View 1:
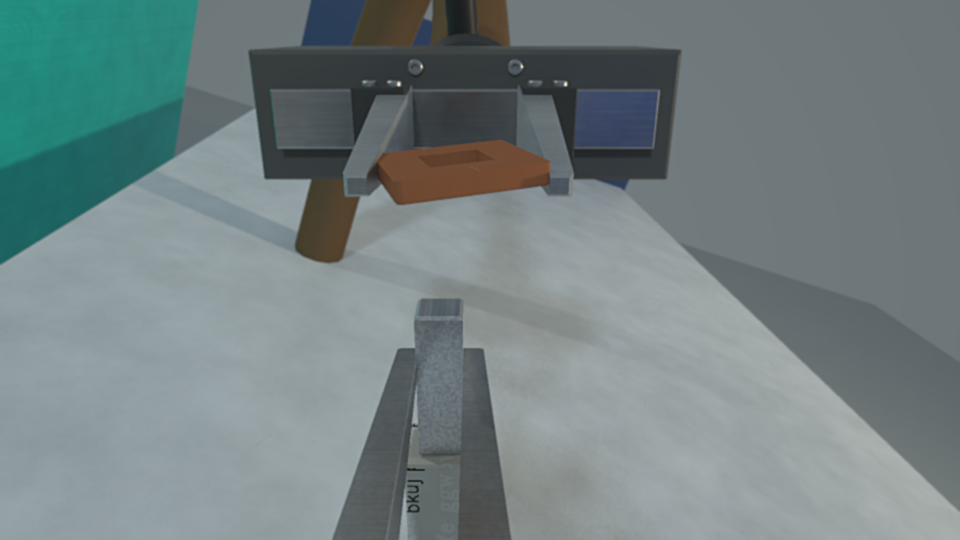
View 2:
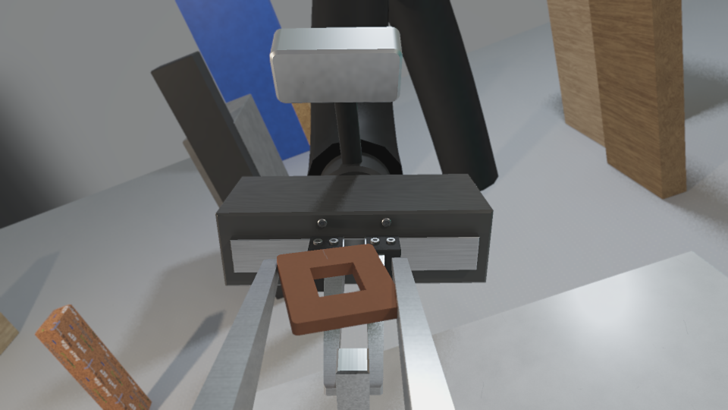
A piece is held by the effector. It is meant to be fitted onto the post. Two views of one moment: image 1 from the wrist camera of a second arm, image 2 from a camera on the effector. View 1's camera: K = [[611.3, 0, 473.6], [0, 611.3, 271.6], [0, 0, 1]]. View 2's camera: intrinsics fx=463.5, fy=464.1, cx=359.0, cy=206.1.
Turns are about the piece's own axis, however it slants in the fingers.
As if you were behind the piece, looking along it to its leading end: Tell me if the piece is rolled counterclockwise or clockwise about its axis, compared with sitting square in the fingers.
counterclockwise
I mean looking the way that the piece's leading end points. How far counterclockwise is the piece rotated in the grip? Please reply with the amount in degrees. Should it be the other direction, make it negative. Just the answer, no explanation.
16.3
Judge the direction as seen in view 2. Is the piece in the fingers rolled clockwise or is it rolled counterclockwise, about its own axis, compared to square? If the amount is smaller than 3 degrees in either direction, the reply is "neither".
counterclockwise
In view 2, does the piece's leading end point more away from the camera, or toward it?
away
